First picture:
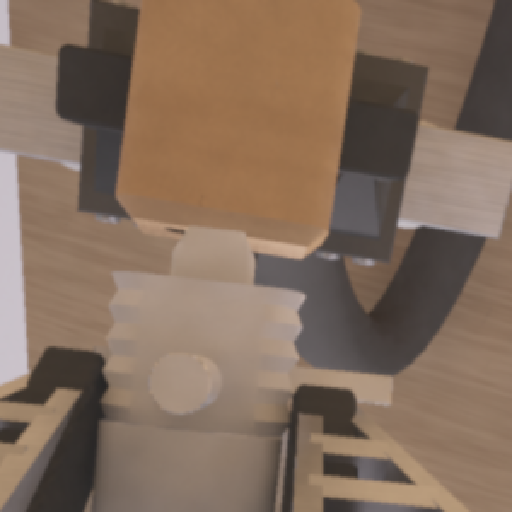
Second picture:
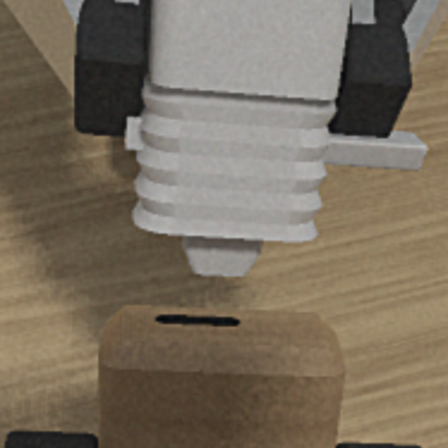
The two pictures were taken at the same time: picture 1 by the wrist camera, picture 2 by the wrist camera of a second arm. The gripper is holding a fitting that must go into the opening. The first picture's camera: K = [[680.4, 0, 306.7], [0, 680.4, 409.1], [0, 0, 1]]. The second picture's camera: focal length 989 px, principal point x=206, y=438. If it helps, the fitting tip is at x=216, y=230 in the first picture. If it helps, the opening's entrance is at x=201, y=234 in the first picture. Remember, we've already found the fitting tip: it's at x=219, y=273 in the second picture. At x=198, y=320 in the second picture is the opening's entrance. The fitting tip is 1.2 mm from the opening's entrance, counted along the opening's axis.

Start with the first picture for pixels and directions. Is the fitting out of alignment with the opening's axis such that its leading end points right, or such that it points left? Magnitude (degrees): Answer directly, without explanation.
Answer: left, 2.3 degrees
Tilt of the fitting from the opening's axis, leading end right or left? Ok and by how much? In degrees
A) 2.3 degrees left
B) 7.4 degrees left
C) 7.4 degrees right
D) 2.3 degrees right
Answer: A
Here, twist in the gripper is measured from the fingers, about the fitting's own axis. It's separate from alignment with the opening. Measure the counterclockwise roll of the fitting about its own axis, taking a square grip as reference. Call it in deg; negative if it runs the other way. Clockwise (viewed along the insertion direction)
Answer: 0.0
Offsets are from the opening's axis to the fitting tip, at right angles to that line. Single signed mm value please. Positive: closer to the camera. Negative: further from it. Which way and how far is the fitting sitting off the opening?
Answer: 11.1
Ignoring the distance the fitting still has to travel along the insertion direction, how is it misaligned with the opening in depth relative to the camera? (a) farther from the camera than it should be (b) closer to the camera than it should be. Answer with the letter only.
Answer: b
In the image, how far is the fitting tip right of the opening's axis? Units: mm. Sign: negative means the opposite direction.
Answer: +1.7
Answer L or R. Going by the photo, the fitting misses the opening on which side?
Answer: R
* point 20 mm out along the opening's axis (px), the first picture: x=178, y=396
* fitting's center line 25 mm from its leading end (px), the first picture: x=194, y=462
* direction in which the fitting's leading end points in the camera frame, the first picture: [0.11, -0.99, -0.05]
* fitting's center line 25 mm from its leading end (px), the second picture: x=243, y=39
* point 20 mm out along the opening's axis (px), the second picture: x=208, y=125
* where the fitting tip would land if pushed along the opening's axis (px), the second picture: x=218, y=283
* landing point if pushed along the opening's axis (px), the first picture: x=218, y=218
